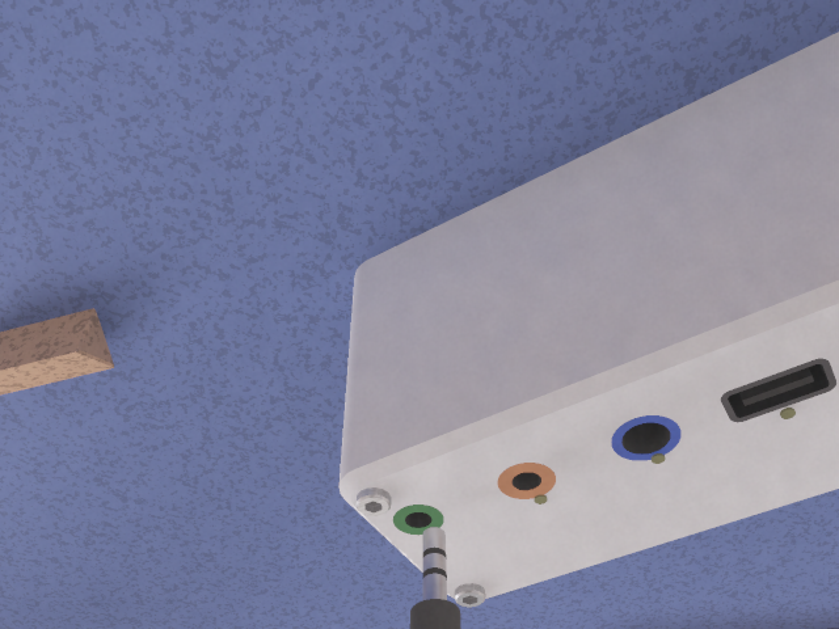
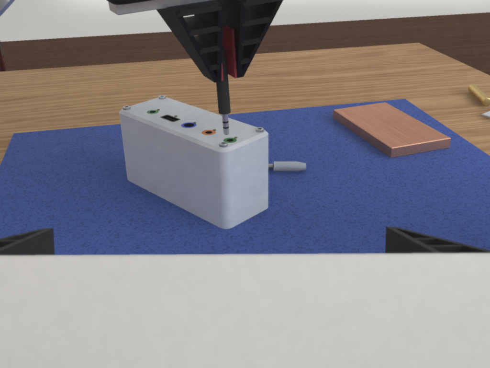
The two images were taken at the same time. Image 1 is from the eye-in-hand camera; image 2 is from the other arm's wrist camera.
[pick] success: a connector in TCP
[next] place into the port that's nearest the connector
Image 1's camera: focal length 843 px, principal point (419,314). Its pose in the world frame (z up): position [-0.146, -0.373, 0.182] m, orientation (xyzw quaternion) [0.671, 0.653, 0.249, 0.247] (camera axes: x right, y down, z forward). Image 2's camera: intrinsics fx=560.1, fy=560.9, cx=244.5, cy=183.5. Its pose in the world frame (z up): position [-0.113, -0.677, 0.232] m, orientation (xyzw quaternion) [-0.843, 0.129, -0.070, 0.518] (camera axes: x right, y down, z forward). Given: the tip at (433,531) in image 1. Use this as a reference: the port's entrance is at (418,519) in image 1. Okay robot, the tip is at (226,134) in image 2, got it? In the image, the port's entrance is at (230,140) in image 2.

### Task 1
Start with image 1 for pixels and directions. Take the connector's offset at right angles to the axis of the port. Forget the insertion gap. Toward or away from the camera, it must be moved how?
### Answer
Away from the camera

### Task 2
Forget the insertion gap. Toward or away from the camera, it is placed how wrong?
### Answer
Too much toward the camera

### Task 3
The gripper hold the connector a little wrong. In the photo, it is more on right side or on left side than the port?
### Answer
Right side

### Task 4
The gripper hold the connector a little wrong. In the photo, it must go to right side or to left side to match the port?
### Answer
Left side

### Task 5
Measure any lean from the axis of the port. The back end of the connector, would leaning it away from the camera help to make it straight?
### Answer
Yes
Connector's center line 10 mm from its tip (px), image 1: (434,588)
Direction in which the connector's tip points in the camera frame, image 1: [0.00, -0.62, 0.78]
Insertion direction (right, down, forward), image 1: [-0.01, -0.66, 0.75]
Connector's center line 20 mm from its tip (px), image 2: (223,102)
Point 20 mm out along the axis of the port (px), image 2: (229,108)
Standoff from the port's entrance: 3.3 mm
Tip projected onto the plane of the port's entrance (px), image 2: (226,139)
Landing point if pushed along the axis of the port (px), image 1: (433,513)
